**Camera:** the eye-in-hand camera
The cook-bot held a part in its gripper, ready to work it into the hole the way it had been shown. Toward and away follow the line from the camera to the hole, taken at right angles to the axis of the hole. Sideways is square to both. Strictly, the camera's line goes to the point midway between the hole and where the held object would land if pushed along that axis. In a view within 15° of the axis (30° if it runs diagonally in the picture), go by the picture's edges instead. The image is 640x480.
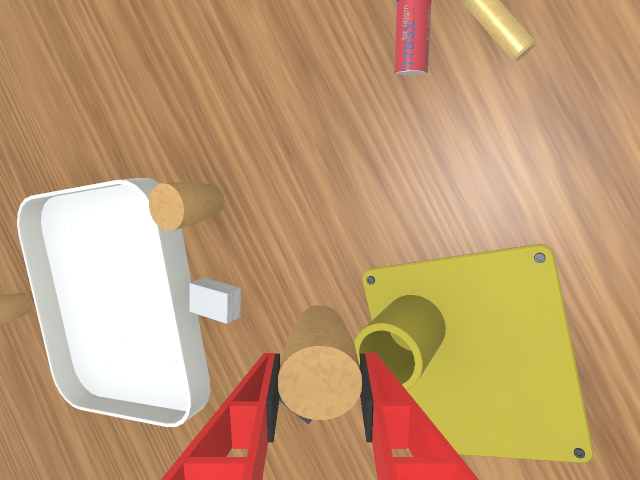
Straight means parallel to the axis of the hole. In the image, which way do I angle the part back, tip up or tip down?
Tip down

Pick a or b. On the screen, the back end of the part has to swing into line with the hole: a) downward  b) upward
b

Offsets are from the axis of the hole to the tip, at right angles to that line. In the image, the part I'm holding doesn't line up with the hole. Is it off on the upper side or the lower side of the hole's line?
upper

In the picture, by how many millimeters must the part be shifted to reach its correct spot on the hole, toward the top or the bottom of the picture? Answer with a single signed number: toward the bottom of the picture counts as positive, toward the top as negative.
+26.1 mm

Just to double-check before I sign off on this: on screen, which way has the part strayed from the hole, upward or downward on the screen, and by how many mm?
Upward, 26.1 mm

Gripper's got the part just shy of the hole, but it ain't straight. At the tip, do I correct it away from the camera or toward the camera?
Toward

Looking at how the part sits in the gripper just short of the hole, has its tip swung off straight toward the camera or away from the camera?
Its tip has swung 16° away from the camera.
